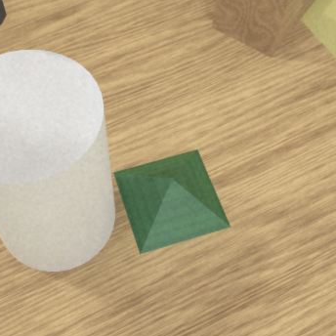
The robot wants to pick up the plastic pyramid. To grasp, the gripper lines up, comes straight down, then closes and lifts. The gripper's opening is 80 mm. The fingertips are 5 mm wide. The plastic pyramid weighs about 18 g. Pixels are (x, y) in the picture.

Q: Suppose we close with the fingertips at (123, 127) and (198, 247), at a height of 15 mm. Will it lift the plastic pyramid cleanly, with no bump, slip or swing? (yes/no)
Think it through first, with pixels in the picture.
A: Way in: clear.
The fingers overlap it by 7 mm from their tips.
They meet a corner or a slope.
That's too steep for friction to hold.
Answer: no
